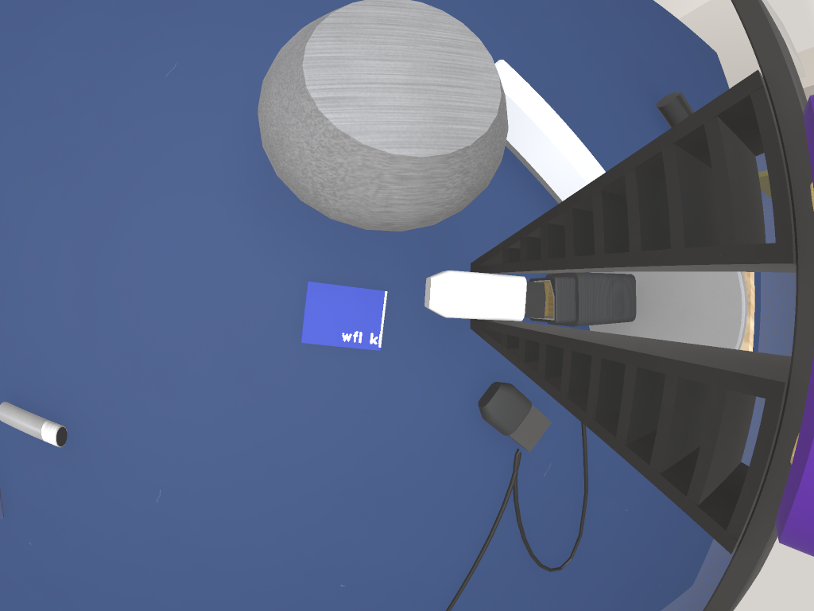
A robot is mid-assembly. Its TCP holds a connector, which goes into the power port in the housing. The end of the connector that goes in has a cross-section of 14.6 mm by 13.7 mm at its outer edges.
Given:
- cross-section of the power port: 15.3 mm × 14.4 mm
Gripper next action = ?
Tilt the connector's rear end 5 deg toward the bottom of the picture and 9 deg toward the viewer, pivoting on its tip. Then guide it straight in.
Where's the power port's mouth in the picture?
(542,299)
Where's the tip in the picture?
(537,299)
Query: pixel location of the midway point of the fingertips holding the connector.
(477,295)
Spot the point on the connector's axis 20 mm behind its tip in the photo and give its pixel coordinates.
(491,296)
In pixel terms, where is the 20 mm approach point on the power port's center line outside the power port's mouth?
(499,300)
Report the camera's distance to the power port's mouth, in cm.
14.9 cm
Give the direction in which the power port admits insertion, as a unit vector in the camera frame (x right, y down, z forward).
[0.97, -0.03, 0.26]
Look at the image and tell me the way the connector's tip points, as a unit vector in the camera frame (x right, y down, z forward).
[0.99, 0.06, 0.10]
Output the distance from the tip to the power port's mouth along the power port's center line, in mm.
2.3
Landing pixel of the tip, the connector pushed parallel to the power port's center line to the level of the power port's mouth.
(542,299)
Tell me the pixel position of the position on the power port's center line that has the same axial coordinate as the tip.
(537,299)
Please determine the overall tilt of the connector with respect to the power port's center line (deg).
10
